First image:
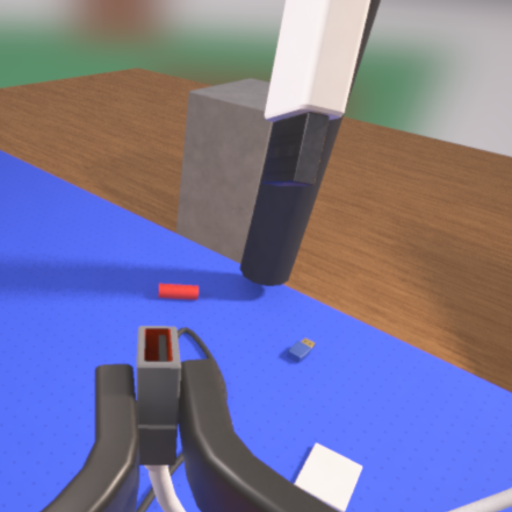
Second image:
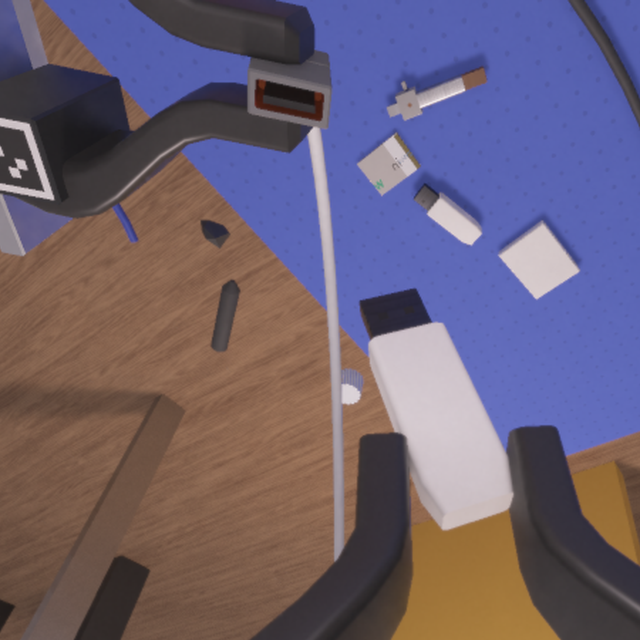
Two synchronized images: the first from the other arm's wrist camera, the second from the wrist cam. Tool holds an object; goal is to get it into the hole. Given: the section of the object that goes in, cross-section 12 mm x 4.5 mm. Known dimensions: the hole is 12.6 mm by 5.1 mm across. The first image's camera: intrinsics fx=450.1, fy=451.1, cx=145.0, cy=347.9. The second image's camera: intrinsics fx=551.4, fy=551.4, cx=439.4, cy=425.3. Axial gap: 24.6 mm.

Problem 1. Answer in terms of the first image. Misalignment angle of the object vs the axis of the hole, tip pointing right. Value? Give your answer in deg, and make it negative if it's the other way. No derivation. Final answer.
-4.8
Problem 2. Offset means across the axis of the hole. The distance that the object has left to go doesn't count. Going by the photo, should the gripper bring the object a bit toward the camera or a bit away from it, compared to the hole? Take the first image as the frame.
A bit toward the camera, 25 mm.
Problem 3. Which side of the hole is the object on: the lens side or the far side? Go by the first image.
the far side
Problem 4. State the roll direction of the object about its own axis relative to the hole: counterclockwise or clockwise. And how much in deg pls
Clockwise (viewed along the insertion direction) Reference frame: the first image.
14.6 degrees counterclockwise
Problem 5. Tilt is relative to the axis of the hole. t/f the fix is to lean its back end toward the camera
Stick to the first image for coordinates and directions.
true
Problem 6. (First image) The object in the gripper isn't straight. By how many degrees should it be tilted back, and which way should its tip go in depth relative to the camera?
14.1°, tip away from the camera
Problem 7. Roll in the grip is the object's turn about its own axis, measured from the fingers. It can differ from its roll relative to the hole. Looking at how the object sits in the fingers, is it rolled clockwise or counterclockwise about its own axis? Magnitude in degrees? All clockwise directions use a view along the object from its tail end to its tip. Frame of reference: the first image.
1.7 degrees clockwise
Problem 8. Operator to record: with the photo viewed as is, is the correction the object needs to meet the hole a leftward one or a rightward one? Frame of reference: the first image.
Leftward
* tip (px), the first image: (287, 184)
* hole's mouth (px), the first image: (158, 343)
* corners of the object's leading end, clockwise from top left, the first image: (262, 183), (294, 182), (314, 185), (281, 186)
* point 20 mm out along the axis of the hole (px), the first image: (160, 237)
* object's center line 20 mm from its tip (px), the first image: (310, 71)
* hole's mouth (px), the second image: (289, 100)
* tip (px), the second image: (388, 301)
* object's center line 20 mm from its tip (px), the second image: (419, 375)
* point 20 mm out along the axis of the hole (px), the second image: (287, 141)
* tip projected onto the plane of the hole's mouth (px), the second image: (377, 240)
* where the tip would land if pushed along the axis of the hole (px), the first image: (269, 298)
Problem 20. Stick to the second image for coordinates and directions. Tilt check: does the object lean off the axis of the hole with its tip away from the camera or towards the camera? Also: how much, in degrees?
9.7 degrees towards
